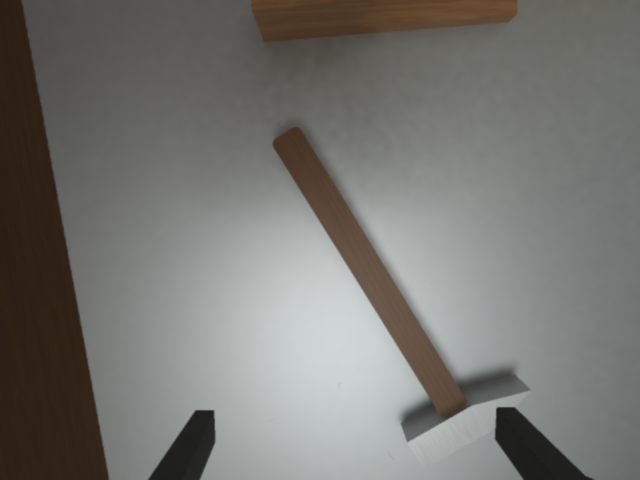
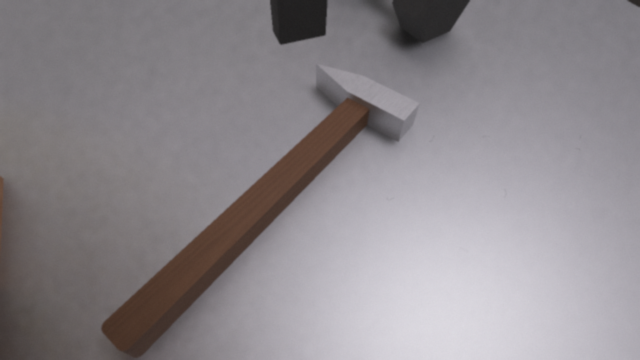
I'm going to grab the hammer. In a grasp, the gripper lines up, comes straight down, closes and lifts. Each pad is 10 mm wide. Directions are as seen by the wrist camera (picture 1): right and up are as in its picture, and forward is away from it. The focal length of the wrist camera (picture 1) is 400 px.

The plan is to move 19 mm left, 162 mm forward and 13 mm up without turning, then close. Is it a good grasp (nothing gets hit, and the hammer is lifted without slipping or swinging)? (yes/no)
no

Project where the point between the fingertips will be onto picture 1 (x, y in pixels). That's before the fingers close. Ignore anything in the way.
[307, 297]

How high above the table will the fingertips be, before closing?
14 mm

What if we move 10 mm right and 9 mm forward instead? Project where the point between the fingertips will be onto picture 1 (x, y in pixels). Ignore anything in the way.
[384, 411]

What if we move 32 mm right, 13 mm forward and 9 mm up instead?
[452, 377]

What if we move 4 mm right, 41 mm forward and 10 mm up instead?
[356, 351]

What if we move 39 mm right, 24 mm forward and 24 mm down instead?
[460, 462]

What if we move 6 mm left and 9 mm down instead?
[334, 454]

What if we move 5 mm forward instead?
[354, 417]

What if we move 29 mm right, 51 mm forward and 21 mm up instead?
[414, 317]
